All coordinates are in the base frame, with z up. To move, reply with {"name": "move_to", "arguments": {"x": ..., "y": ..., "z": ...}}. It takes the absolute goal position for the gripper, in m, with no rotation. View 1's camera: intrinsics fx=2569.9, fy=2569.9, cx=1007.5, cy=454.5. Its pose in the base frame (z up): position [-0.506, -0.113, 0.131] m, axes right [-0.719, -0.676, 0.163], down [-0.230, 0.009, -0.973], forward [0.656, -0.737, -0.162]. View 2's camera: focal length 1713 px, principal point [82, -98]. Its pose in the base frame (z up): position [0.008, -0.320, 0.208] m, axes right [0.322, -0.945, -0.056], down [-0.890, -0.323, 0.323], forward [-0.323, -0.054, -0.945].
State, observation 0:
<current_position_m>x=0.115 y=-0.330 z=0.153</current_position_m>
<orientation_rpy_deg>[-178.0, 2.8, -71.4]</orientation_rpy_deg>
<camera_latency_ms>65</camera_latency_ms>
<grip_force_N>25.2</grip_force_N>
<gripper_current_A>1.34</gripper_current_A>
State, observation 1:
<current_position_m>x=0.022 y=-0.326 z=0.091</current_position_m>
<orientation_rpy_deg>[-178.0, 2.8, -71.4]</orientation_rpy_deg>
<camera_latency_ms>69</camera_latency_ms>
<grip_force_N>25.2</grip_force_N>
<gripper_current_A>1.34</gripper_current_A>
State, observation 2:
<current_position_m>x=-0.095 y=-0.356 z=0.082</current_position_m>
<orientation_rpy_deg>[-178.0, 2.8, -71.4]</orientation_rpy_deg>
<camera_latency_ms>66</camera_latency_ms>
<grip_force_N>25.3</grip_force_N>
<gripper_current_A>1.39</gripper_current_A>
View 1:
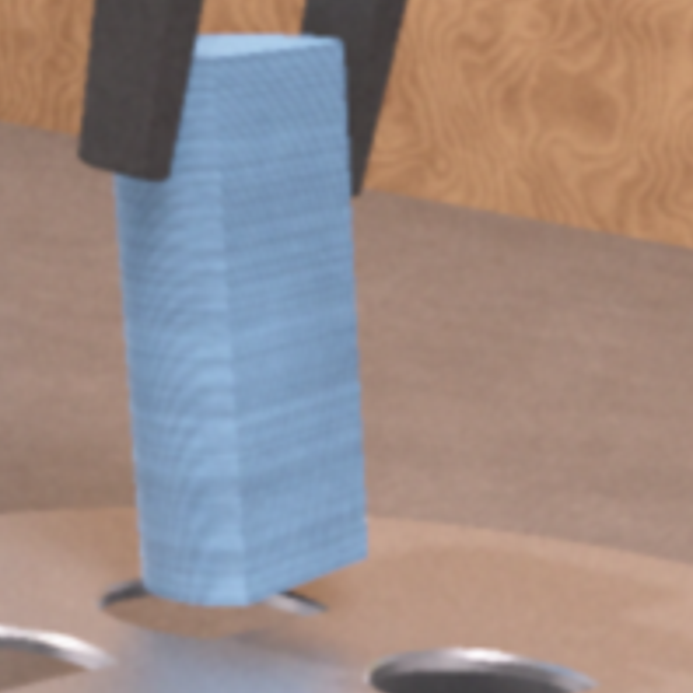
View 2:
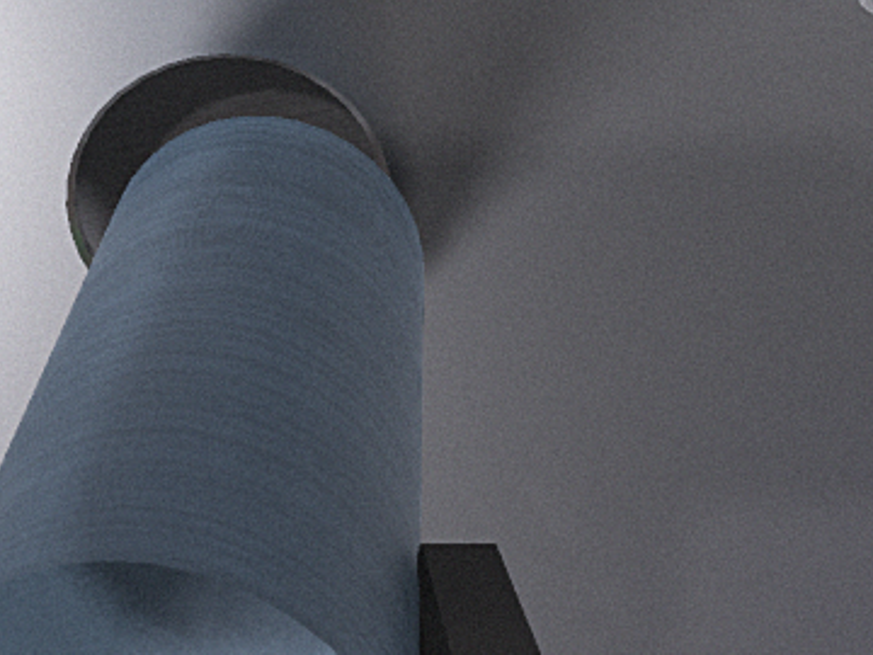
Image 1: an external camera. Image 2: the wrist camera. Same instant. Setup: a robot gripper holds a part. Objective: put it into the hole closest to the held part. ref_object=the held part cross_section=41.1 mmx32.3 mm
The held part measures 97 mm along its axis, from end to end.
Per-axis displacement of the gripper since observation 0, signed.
x=-0.210 y=-0.026 z=-0.071
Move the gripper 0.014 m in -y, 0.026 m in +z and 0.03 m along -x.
{"name": "move_to", "arguments": {"x": -0.125, "y": -0.370, "z": 0.108}}
